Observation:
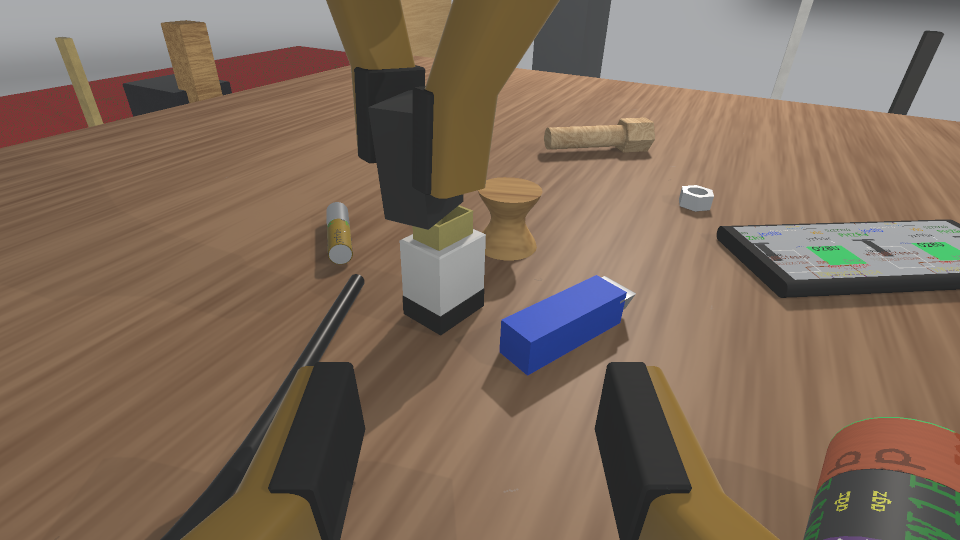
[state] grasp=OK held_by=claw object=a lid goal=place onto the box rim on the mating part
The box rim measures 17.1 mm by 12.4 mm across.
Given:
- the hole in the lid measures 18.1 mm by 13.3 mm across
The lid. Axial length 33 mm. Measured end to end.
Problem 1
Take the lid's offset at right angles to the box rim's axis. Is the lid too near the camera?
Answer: Yes
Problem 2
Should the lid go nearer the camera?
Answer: No
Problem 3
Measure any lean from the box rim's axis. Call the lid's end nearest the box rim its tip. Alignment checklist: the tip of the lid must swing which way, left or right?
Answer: left
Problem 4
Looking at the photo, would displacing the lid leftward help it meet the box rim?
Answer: No
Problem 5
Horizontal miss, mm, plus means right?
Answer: -5.7 mm
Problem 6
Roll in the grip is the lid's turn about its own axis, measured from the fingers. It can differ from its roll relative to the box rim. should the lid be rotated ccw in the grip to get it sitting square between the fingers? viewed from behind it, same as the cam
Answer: no
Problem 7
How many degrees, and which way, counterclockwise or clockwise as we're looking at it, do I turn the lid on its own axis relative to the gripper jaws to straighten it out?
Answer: 20 degrees clockwise
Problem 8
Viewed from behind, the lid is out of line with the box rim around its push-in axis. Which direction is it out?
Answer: Counterclockwise
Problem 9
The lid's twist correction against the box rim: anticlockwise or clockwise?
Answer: The twist correction is clockwise.
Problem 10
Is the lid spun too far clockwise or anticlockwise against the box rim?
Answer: anticlockwise
